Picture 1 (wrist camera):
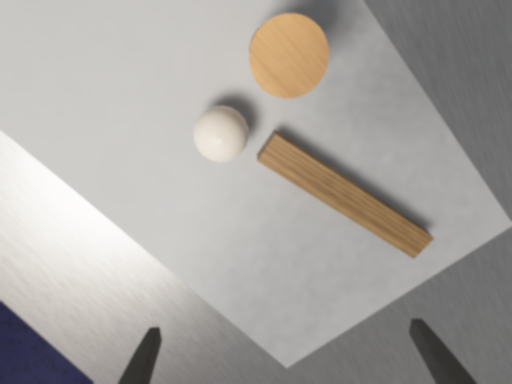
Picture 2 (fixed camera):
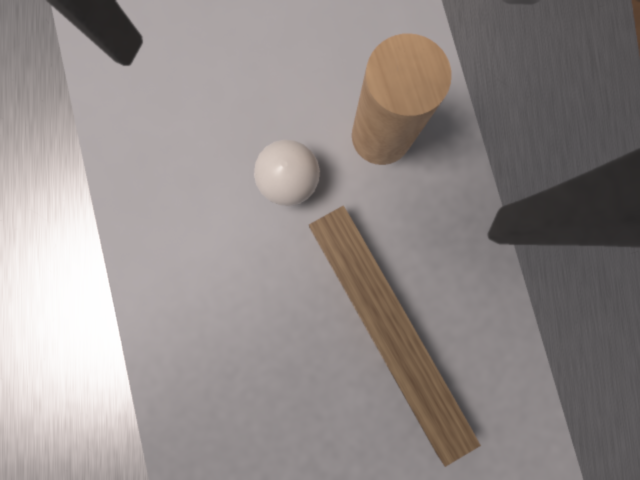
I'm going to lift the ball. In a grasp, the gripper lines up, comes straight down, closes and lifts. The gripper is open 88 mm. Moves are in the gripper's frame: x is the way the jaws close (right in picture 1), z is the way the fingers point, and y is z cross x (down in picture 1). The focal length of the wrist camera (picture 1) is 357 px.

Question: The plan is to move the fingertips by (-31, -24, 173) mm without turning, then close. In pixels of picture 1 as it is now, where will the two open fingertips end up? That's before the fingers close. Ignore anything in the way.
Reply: (167, 138) and (281, 135)

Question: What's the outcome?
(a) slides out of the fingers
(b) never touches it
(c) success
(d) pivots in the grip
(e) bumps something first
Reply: c

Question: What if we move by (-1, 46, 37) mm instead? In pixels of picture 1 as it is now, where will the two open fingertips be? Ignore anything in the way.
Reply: (188, 347) and (364, 342)

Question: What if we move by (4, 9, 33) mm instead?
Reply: (189, 292) and (385, 286)
